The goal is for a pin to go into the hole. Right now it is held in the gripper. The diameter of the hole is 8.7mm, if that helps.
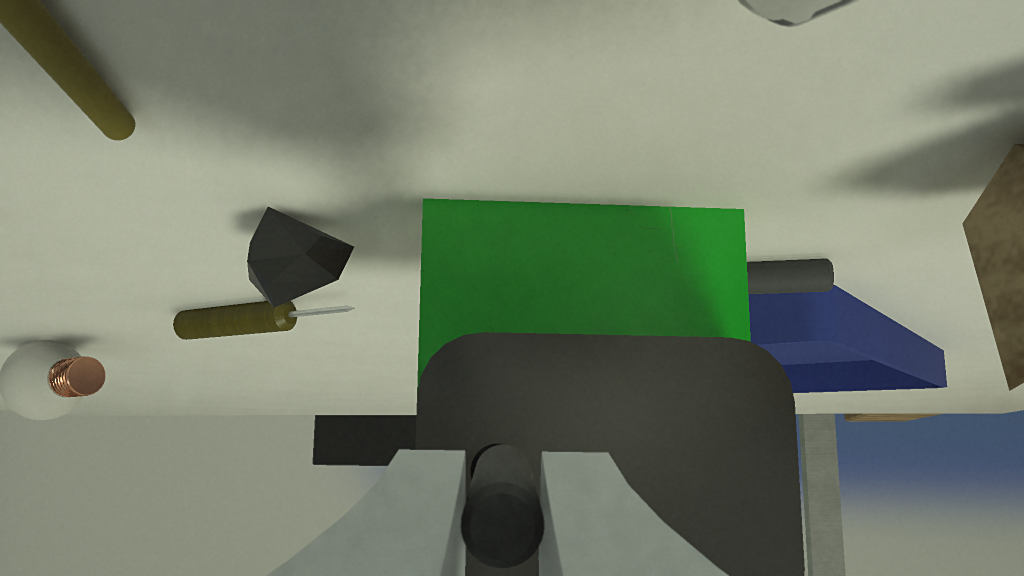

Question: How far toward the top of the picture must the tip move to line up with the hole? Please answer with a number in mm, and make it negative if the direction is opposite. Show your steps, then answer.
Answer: Tip at (503, 472), hole at (497, 471)
Gap along the axis ≈ 10.5 mm
Pushed straight in, it lands at (497, 470)
Its miss has a component of 0.5 px toward the top of the picture
Scale that way ≈ 6.49 px/mm
Offset = 0.5 / 6.49 = 0.1 mm
So: -0.1
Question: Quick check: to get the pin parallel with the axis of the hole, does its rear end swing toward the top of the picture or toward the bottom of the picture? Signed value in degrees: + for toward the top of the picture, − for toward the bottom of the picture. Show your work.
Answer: Tip at (503, 472)
30 mm back along its center line: (502, 507)
If it were straight, that would be at (525, 478)
The difference has a component of 28.6 px toward the bottom of the picture
At about 9.46 px/mm, that's 28.6 / 9.46 = 3.0 mm
Its rear end leans asin(3.0 / 30) = 6° that way, so its tip points toward the top of the picture
So: 6
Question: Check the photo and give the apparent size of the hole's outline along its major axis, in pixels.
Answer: 56 px
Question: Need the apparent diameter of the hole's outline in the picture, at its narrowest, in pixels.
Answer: 54 px
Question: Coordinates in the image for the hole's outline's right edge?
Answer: (525, 471)
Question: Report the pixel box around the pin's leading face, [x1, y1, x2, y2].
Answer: [481, 450, 524, 494]
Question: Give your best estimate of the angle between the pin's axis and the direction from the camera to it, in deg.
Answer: 7°
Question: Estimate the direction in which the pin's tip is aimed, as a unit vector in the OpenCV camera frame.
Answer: [0.00, 0.09, 1.00]
